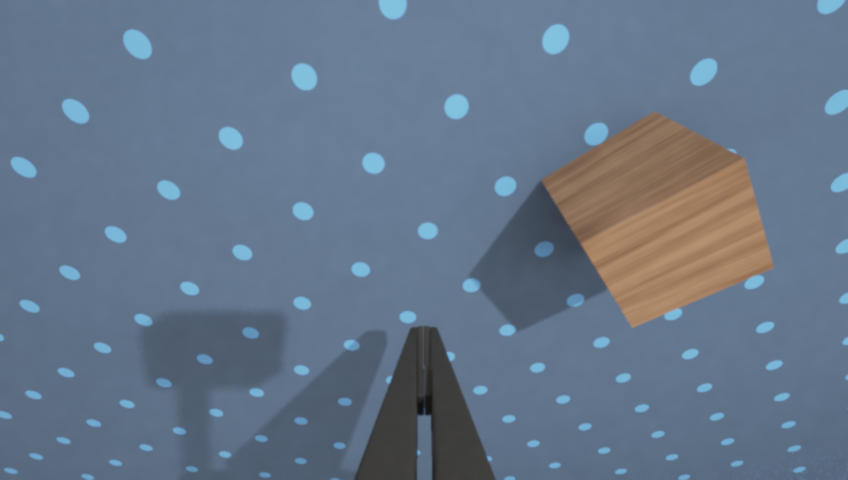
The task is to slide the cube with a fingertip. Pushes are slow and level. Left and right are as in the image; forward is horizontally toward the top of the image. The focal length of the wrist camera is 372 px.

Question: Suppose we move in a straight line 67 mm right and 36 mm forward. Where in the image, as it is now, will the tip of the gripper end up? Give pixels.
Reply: (616, 263)

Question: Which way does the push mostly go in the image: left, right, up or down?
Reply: right

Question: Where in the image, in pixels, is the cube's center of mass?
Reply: (643, 218)

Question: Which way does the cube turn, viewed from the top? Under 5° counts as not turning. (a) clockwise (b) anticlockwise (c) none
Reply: c
